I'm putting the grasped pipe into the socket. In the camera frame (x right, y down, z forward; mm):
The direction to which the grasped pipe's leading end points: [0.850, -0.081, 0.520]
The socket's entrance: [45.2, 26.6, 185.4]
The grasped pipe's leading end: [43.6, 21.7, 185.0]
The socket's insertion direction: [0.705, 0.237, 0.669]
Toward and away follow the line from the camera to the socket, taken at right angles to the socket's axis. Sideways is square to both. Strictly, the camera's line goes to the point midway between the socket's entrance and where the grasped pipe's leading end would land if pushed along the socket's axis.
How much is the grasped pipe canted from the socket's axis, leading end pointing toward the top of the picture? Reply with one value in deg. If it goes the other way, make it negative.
+20

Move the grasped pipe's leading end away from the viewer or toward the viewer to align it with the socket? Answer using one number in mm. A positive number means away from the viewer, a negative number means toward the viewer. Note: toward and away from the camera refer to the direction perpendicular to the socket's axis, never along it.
-1

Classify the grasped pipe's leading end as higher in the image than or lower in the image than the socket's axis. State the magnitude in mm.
higher, 4 mm

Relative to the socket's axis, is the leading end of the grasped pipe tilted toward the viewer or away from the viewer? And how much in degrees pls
toward, 10°
